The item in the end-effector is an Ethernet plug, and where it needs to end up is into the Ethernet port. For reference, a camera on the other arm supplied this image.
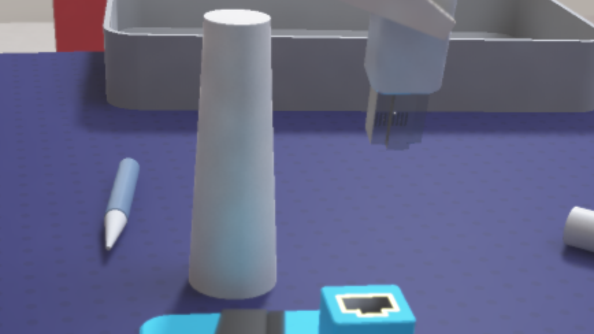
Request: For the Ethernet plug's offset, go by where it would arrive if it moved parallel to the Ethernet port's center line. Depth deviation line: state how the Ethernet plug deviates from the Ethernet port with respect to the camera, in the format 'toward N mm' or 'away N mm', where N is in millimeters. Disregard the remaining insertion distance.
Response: away 4.0 mm
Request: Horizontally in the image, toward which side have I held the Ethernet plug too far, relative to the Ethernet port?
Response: The right.
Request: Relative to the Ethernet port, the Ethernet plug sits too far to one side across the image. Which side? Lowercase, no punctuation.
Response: right
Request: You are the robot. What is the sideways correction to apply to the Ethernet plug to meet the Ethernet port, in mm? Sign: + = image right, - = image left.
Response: -2.4 mm
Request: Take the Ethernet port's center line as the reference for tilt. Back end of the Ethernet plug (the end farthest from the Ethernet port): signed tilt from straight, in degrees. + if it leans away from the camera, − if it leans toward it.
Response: -16°
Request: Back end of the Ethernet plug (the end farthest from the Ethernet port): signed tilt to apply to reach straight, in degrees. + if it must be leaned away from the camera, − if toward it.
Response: 16°
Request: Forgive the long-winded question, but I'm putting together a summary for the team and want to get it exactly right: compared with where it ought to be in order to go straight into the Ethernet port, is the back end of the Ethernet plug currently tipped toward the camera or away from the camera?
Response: Toward
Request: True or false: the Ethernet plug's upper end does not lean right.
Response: false
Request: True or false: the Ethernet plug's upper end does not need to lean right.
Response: true
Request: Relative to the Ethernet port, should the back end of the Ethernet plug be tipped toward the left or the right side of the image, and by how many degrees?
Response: Toward the left side, 3 degrees
